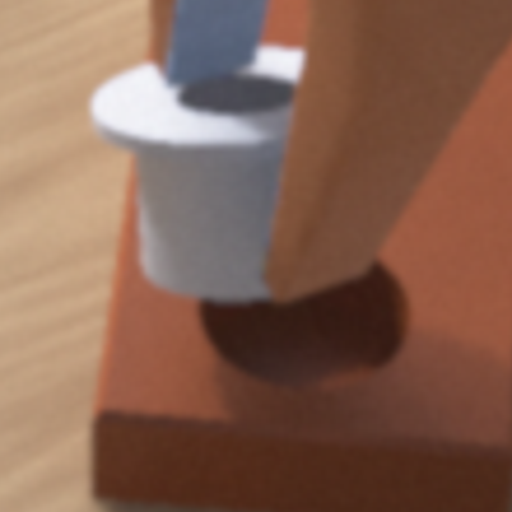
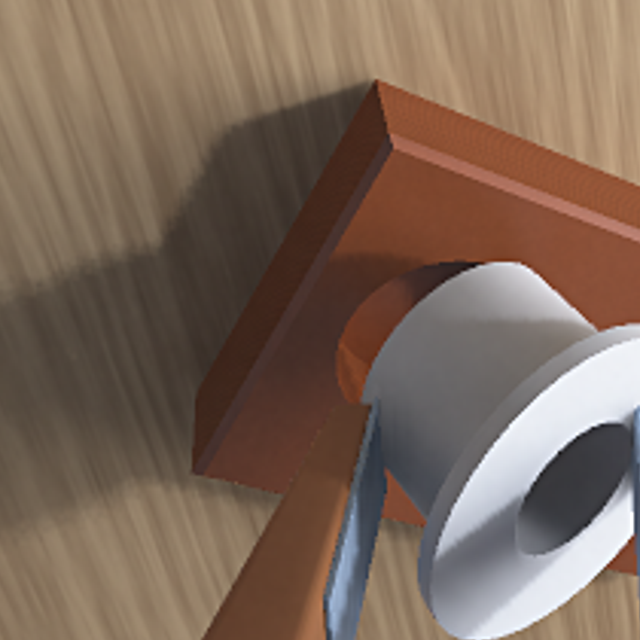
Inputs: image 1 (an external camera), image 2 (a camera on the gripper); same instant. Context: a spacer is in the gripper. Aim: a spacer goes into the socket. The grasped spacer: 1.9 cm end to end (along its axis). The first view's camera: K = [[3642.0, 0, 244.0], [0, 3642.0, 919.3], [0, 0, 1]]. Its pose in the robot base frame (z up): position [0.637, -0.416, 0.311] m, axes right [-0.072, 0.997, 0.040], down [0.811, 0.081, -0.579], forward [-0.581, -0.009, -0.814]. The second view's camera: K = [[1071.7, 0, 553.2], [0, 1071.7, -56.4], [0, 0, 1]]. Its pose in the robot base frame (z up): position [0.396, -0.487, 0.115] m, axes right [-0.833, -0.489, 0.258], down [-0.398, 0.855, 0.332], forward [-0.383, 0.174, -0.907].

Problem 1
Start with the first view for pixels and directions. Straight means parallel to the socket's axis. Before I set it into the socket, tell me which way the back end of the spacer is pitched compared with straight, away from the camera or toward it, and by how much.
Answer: Away from the camera by 24°

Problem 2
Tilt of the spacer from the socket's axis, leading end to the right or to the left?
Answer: right

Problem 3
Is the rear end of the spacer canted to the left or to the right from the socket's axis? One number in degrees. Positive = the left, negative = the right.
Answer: 7

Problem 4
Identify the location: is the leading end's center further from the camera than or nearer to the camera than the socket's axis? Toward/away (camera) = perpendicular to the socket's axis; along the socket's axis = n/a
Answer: nearer

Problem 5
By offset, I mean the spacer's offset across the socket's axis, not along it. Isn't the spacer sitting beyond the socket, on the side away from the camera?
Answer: No

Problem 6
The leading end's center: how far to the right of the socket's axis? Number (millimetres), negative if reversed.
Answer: -6.5

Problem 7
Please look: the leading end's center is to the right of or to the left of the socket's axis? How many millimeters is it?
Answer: left, 6.5 mm
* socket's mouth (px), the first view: (305, 311)
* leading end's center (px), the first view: (249, 260)
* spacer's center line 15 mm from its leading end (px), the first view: (241, 129)
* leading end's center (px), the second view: (459, 361)
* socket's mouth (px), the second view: (442, 350)
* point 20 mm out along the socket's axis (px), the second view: (476, 487)
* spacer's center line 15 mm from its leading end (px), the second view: (549, 460)
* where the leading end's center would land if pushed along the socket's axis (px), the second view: (442, 297)
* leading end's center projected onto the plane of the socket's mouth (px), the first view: (246, 328)

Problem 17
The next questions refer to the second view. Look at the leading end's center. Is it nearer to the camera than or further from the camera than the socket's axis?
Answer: nearer

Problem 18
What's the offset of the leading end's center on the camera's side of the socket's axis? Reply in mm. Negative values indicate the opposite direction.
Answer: 7.2
